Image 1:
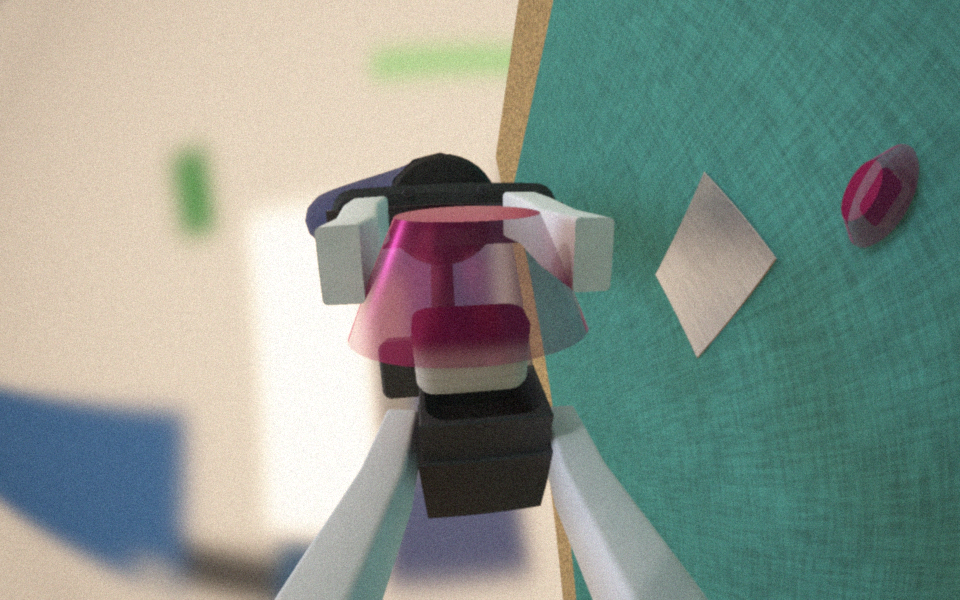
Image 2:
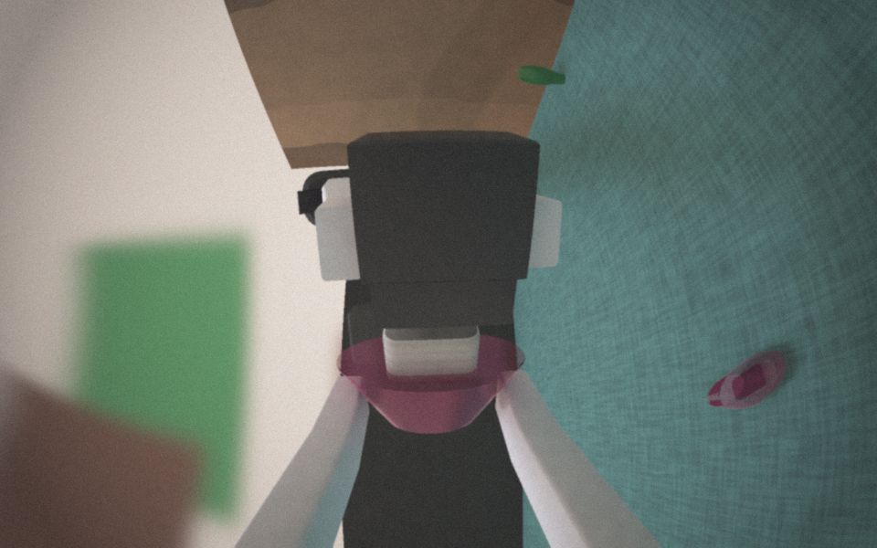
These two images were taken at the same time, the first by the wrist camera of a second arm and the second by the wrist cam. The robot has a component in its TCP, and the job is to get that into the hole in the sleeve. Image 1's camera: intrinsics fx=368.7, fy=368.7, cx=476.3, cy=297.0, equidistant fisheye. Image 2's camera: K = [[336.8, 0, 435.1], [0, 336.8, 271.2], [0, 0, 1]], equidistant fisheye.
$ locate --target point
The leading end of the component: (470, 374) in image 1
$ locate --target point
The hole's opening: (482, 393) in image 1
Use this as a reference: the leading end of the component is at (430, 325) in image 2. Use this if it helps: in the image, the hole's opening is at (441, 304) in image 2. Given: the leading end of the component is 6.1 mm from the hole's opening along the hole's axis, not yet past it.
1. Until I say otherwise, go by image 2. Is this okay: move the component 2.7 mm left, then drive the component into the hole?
No. That move goes the wrong way. Move the component 2.7 mm right. Then guide it straight in.
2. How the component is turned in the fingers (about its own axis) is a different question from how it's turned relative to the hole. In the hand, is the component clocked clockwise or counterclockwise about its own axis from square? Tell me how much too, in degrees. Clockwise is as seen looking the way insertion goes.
clockwise, 1 deg
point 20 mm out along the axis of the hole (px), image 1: (483, 320)
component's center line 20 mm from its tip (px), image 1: (469, 293)
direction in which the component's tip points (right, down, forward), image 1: [0.01, 0.90, 0.43]
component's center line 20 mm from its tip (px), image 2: (431, 382)
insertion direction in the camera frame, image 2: [-0.01, -0.88, -0.47]
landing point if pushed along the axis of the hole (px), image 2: (430, 304)
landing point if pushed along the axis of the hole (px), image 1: (470, 394)
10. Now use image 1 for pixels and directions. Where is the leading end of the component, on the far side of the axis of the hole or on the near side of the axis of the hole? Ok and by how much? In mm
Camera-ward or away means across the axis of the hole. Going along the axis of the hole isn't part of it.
near side, 0.5 mm
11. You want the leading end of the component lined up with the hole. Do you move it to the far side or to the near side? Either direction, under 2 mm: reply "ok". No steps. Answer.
ok
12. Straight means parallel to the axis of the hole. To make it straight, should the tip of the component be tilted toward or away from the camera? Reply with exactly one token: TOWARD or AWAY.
AWAY
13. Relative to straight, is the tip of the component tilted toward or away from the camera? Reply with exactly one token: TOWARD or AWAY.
TOWARD
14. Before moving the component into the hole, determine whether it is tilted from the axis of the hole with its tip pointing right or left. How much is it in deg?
right, 1 deg
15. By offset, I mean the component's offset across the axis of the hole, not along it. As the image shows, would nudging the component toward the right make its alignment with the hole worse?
No
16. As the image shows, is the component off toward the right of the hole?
No
